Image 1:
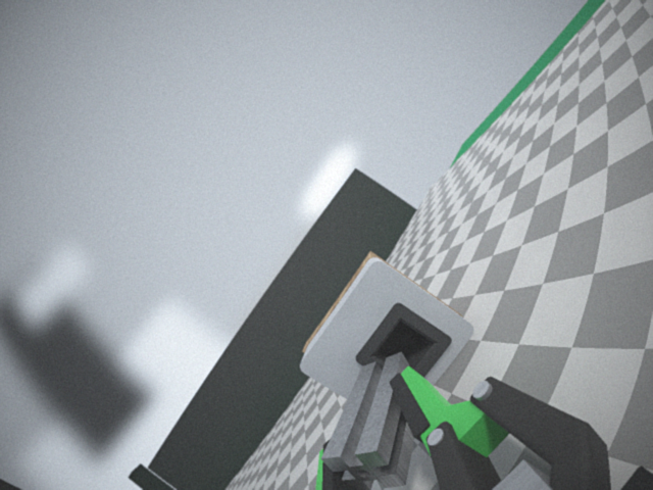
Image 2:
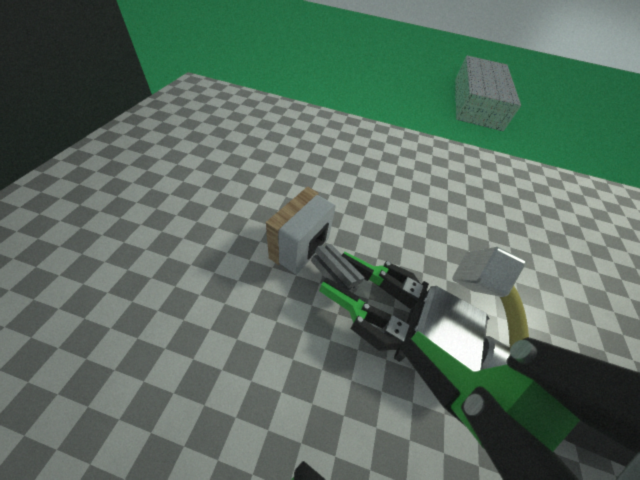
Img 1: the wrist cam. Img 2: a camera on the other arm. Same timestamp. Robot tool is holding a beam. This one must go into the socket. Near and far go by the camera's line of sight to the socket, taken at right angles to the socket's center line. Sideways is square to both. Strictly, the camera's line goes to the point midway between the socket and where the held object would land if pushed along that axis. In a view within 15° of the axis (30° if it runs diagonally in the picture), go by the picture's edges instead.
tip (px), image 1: (391,376)
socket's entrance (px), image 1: (404,350)
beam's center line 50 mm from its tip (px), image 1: (365,467)
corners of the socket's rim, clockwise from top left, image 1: (400,321), (434,344), (408,377), (373,356)
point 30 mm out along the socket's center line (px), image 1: (417,379)
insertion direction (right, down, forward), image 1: [0.08, -0.04, 1.00]
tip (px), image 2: (320,252)
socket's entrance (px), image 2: (318,241)
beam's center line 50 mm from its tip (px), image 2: (351,285)
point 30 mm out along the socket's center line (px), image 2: (341,256)
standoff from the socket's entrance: 10 mm
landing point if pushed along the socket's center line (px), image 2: (313,247)
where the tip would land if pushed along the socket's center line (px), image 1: (389,366)

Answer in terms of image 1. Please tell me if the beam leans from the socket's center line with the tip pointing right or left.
right

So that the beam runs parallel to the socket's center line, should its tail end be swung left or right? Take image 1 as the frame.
right

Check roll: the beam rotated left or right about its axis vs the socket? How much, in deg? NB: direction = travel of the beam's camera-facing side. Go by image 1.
right, 25°

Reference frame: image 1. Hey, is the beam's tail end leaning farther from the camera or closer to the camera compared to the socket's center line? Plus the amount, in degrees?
farther, 7°

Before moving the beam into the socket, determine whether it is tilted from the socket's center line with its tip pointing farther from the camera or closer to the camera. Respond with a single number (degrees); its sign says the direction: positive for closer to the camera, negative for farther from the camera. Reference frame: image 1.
7

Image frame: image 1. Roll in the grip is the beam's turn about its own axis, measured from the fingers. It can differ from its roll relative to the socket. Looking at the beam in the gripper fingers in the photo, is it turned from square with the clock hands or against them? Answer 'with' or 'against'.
with

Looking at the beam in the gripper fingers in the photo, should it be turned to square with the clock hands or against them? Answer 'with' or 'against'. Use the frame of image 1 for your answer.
against

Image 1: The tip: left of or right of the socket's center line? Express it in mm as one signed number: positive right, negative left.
-9

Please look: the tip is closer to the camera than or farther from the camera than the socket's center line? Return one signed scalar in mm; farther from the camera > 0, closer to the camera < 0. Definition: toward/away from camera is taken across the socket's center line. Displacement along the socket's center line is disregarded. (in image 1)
5

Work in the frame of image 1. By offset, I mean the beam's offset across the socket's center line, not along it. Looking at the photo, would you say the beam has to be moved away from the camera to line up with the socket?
No
